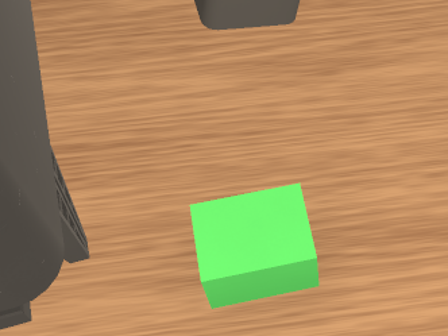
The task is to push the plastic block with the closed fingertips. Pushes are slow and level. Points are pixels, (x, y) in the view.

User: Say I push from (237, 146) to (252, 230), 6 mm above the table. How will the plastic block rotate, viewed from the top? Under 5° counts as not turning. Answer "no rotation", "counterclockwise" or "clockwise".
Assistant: no rotation

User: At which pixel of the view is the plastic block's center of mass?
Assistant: (255, 246)
